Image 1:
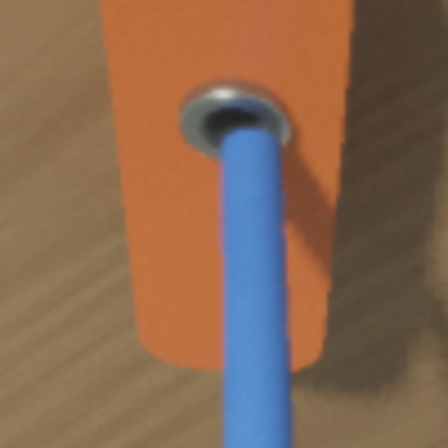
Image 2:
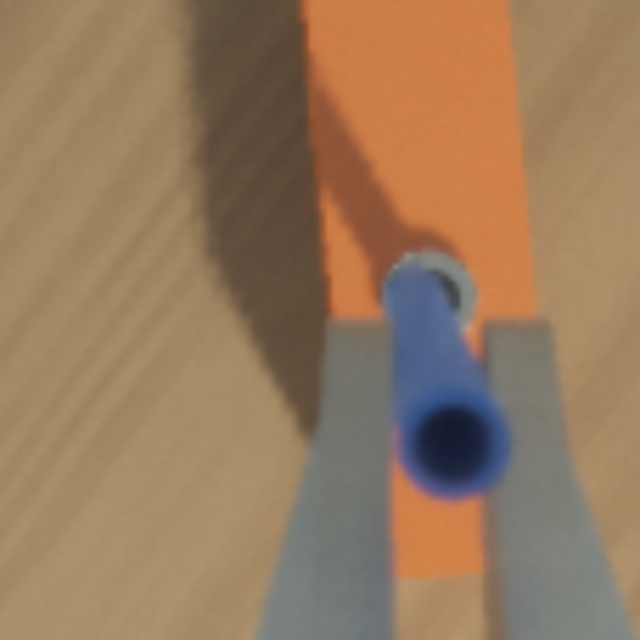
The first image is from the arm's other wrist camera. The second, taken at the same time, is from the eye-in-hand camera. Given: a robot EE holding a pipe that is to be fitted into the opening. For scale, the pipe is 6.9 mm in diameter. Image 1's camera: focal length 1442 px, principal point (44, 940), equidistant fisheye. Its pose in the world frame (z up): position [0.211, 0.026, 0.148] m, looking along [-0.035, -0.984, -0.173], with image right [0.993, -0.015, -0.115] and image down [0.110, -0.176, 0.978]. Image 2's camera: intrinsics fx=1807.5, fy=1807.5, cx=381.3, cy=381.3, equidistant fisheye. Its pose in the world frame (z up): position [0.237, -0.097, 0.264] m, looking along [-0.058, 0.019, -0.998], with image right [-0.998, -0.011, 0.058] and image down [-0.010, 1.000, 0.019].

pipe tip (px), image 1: (251, 150)
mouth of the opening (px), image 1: (233, 130)
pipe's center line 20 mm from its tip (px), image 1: (255, 272)
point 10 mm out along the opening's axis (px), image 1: (229, 192)
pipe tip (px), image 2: (414, 294)
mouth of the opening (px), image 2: (430, 299)
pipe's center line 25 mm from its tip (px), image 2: (418, 309)
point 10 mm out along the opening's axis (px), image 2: (436, 297)
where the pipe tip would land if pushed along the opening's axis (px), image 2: (413, 294)
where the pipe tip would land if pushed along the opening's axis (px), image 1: (252, 135)

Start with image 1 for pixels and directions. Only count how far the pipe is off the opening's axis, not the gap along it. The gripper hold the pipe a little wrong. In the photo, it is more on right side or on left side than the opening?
Right side

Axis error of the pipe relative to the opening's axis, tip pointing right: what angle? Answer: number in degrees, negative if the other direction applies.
-4

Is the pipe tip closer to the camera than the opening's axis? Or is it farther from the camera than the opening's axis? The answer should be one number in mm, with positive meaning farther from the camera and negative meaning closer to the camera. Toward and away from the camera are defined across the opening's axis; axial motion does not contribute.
0.7

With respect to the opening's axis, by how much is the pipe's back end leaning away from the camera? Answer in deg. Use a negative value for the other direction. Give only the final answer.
-6
